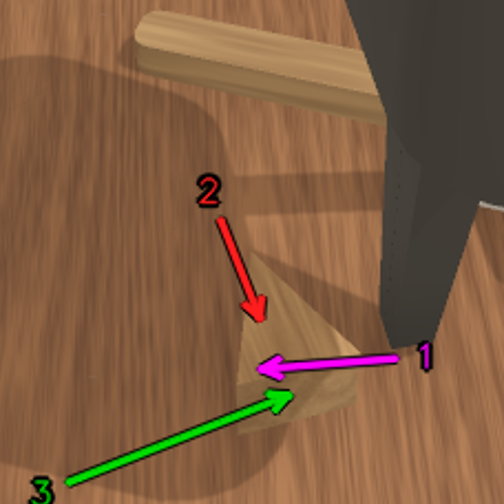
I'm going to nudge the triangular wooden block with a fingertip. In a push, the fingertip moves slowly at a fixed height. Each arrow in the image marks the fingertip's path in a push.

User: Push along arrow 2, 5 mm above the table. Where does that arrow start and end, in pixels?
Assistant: From (220, 220) to (259, 318)

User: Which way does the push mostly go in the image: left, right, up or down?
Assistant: down

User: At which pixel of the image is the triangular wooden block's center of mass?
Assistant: (281, 355)

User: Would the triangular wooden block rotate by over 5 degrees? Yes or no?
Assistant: No
